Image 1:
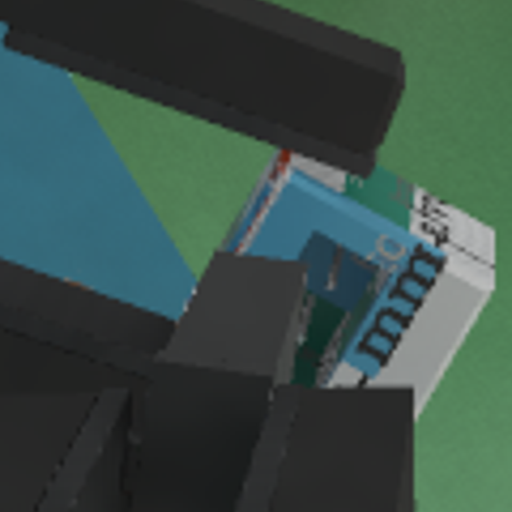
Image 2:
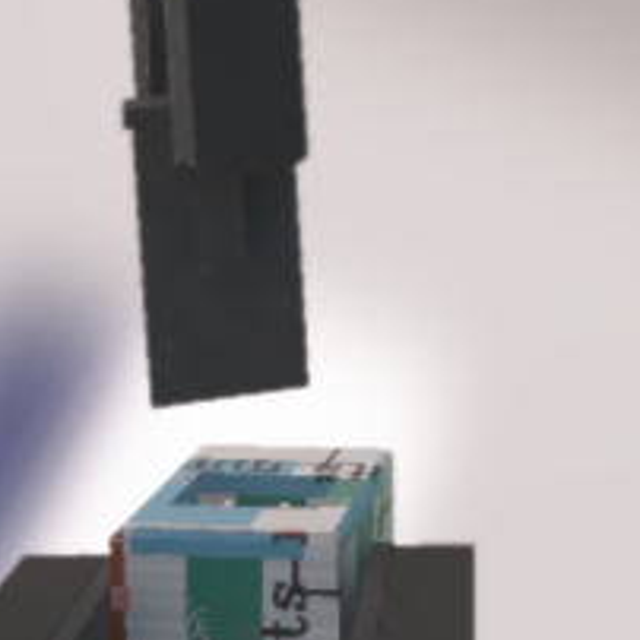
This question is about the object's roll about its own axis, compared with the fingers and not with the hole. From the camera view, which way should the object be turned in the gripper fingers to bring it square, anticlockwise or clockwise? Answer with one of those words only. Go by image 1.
anticlockwise

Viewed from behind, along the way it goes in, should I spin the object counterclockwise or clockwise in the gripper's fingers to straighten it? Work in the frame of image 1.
counterclockwise

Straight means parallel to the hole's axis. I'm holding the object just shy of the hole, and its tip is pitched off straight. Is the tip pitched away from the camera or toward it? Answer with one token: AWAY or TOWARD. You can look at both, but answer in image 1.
AWAY

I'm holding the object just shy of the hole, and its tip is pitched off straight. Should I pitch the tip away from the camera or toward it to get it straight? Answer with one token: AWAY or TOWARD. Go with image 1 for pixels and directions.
TOWARD

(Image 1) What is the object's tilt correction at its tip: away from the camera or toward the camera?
The tip needs 3° toward the camera.

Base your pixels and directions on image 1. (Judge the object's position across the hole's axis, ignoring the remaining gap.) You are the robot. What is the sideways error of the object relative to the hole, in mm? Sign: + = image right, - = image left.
-5.2 mm

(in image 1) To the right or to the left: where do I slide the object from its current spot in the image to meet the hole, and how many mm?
To the right, 5.2 mm

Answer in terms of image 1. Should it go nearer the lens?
No

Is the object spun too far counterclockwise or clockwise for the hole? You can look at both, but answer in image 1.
Counterclockwise

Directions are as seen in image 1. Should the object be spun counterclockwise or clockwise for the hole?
Clockwise
